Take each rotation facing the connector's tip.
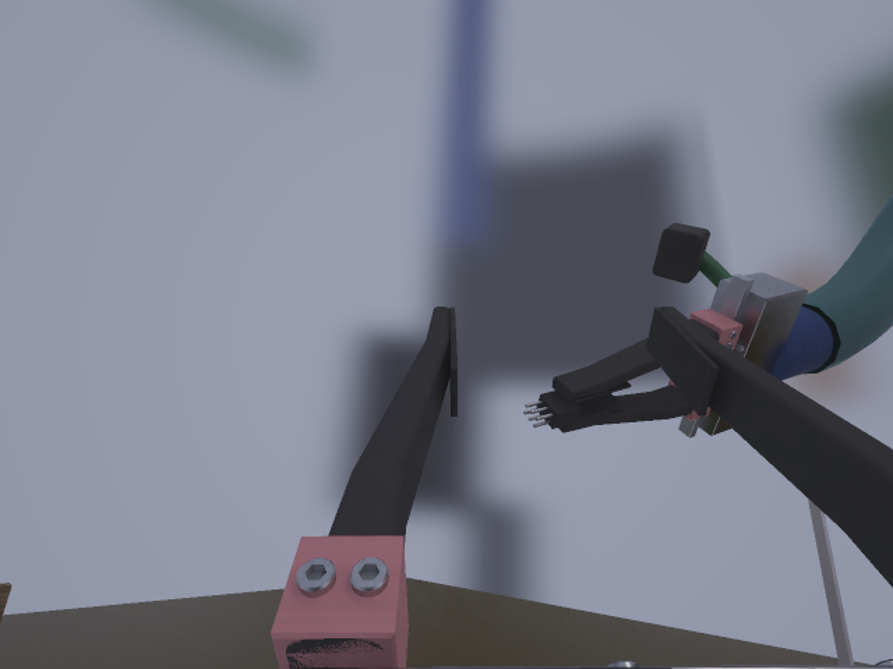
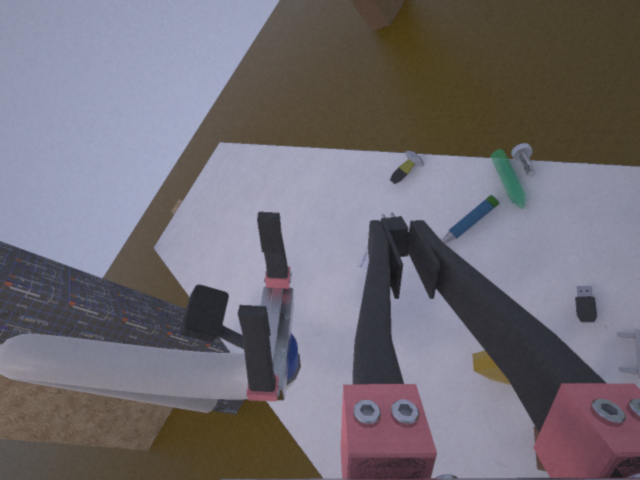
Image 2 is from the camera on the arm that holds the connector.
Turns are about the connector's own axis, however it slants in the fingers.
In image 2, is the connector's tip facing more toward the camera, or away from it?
Away

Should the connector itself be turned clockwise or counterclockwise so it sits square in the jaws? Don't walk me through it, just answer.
Counterclockwise

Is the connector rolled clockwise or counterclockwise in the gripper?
Clockwise
